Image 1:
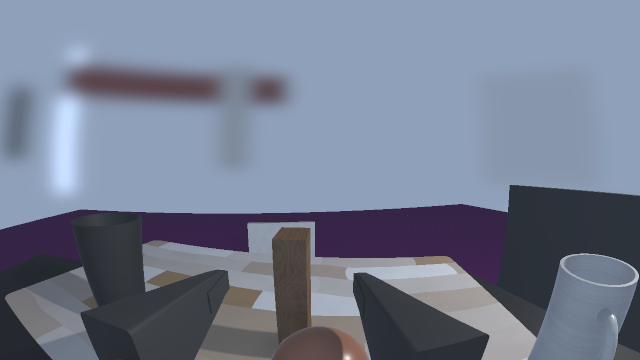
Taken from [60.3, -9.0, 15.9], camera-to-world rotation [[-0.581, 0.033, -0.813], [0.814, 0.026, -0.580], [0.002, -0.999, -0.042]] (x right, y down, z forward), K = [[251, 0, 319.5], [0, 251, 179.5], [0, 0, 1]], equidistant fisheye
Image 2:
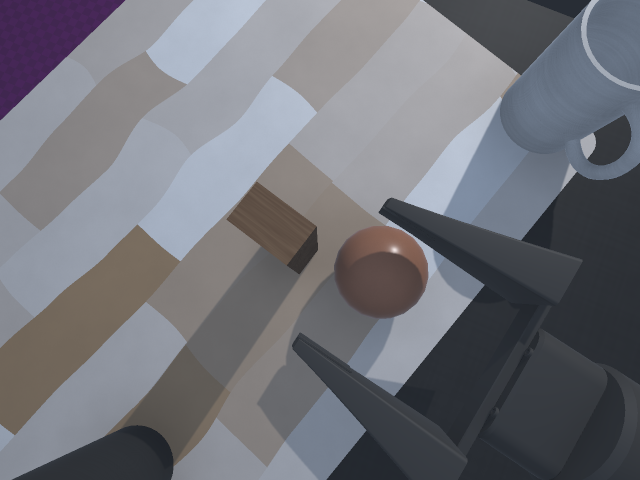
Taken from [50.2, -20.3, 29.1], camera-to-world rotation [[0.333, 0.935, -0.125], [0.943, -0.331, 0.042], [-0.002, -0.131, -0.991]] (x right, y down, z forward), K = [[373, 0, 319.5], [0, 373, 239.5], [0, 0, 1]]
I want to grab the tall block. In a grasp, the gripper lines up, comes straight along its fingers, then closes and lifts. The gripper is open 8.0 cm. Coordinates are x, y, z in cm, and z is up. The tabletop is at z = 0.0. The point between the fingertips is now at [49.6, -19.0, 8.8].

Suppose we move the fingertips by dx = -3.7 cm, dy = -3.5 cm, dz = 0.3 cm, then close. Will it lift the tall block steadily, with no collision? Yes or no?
Yes
